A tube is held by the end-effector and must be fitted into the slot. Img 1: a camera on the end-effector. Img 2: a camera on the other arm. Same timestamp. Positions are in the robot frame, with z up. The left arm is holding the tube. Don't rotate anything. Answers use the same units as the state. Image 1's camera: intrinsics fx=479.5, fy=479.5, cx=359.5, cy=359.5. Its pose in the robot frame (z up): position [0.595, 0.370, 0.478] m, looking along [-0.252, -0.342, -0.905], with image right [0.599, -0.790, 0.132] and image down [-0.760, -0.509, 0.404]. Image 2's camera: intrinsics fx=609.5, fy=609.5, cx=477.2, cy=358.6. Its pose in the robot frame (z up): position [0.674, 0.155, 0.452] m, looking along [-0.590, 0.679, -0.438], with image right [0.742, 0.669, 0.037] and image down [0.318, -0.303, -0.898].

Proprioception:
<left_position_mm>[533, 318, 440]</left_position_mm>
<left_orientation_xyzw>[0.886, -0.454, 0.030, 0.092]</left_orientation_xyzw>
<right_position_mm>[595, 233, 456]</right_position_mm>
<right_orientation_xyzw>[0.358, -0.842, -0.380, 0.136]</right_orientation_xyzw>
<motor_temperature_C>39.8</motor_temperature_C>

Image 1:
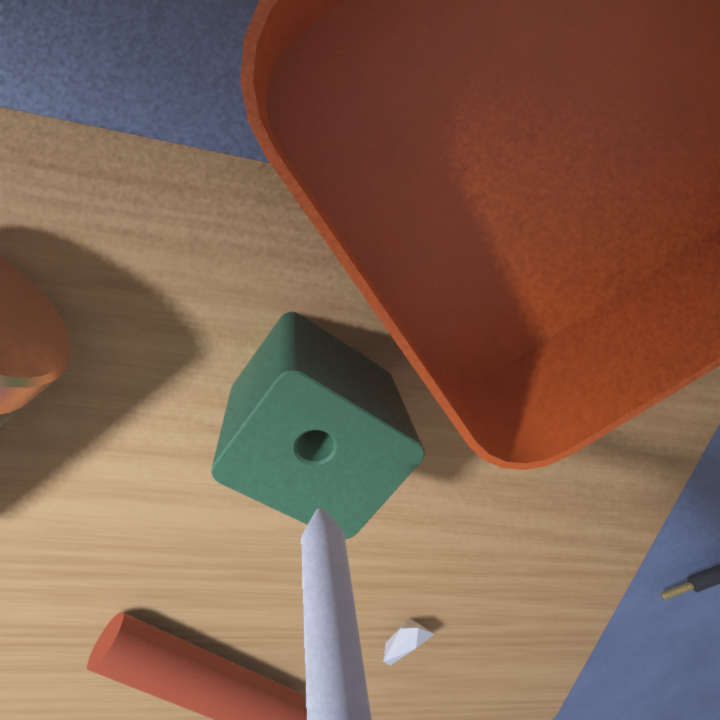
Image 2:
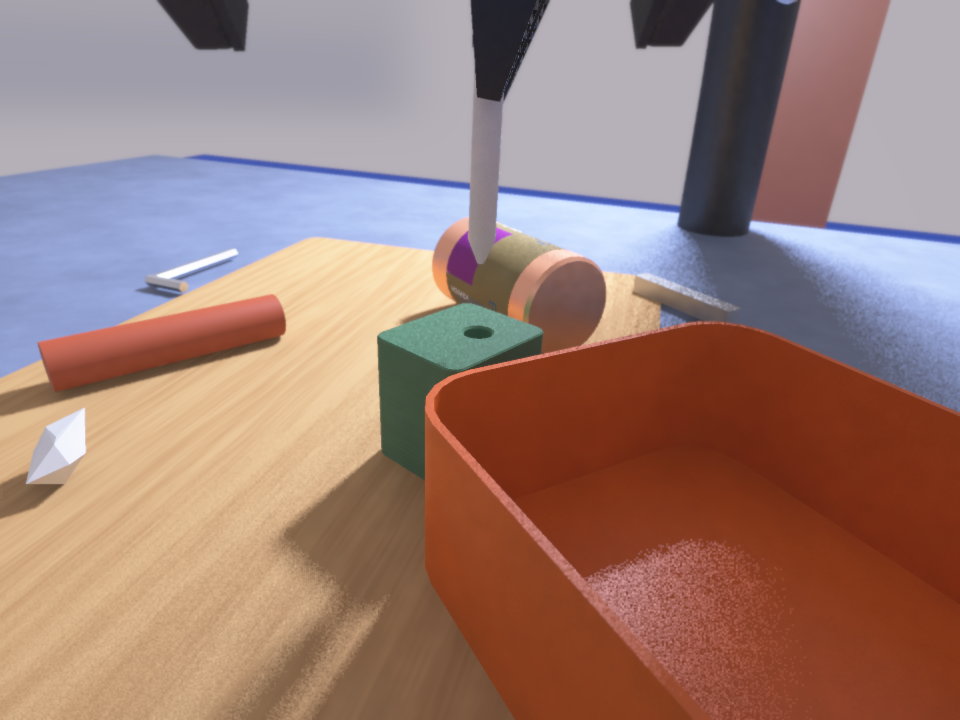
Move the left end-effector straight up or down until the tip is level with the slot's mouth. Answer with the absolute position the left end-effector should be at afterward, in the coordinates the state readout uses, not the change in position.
[533, 318, 412]

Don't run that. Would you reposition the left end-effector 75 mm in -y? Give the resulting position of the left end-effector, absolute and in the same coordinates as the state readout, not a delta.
[533, 243, 440]
